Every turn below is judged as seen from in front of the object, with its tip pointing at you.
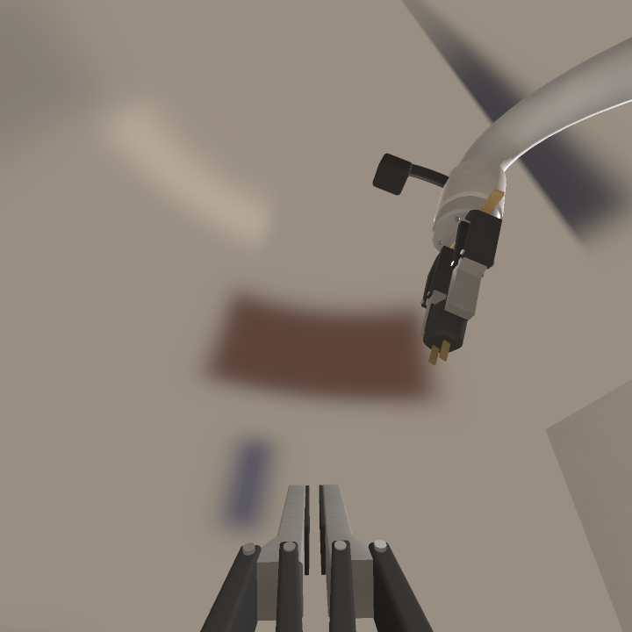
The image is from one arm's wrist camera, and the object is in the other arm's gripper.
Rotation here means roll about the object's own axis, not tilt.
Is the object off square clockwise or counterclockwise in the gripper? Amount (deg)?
13° clockwise
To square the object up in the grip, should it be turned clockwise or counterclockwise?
Counterclockwise
